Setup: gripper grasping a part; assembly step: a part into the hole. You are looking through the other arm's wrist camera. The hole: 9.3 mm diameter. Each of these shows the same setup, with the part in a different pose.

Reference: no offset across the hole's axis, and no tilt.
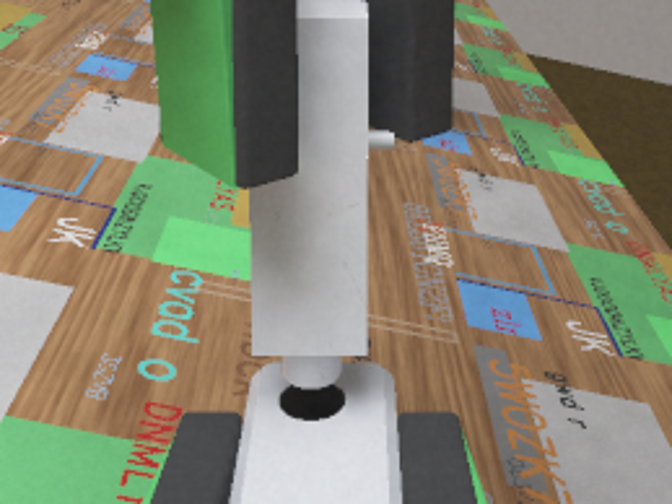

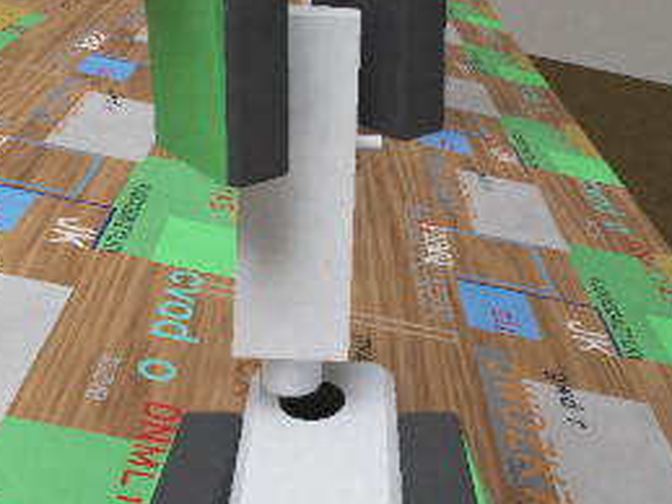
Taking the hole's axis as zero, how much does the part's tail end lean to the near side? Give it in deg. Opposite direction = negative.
-6.5
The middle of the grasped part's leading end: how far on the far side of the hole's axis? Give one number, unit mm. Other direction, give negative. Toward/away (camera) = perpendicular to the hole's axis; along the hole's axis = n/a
-0.9

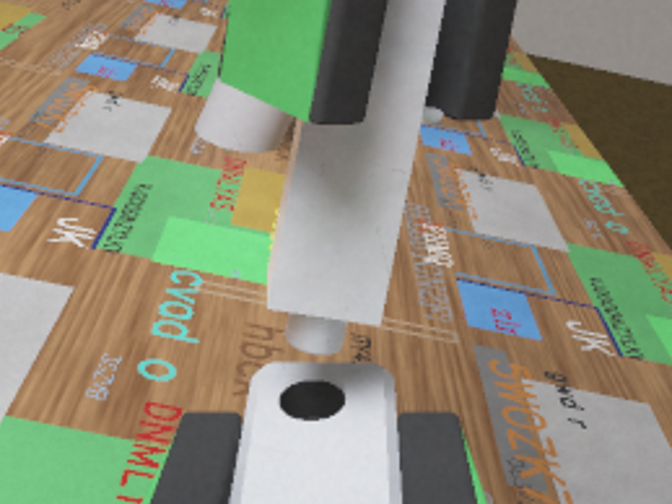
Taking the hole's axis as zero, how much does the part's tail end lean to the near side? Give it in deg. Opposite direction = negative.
-5.3
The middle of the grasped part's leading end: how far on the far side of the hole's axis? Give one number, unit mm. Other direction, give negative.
-0.3

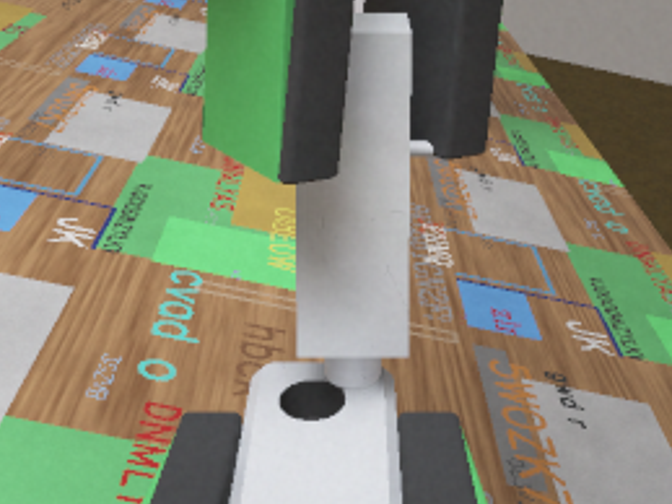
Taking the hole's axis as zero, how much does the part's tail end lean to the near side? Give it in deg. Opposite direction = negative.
0.0
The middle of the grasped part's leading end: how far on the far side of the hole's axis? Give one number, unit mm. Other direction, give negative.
4.3

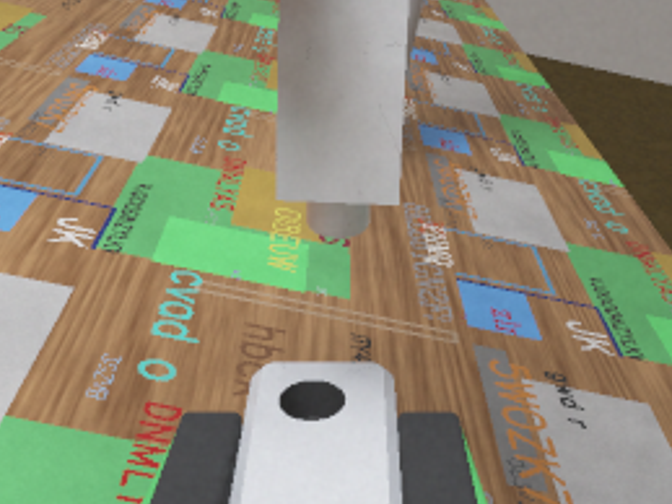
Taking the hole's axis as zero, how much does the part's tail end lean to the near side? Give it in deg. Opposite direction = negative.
5.2
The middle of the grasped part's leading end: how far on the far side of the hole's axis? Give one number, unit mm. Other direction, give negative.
-4.6

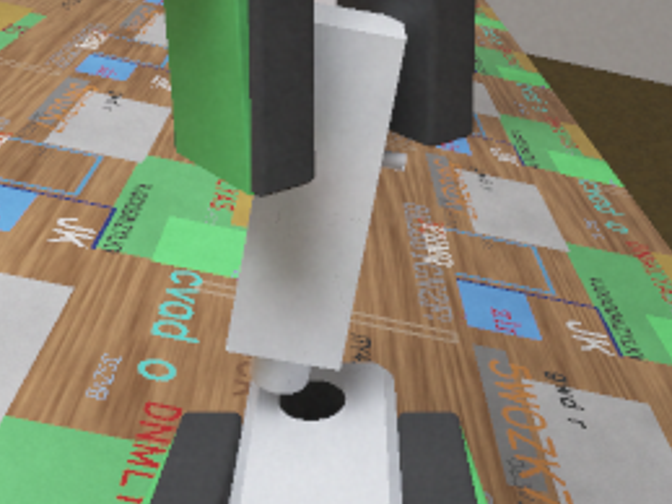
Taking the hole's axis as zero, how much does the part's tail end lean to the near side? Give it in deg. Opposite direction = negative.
1.0
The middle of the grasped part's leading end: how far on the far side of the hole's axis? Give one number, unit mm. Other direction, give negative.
-0.7

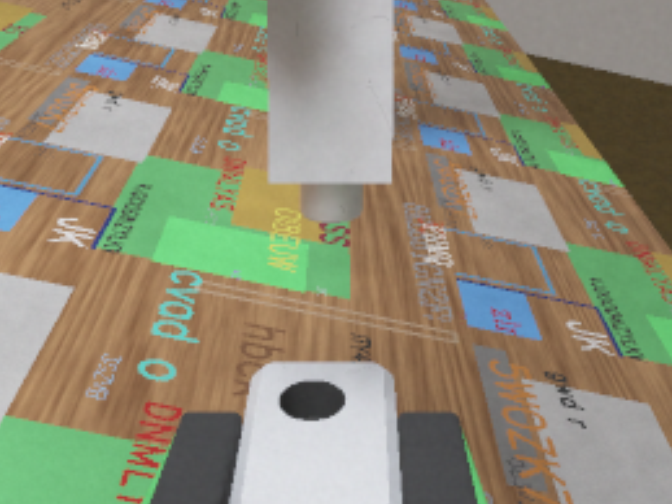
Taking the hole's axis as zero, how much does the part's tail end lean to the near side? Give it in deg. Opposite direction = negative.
-1.3
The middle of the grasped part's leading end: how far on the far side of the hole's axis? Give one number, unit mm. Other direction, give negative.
-4.7

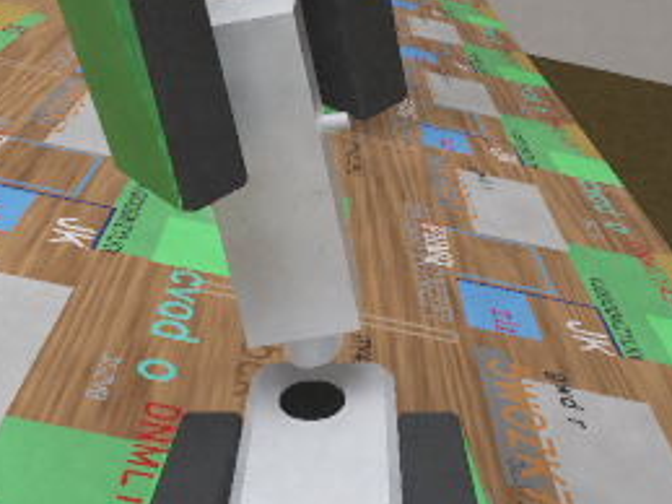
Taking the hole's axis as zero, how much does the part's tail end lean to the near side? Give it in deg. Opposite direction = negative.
7.2
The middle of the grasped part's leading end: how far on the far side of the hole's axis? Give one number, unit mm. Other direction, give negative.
1.3
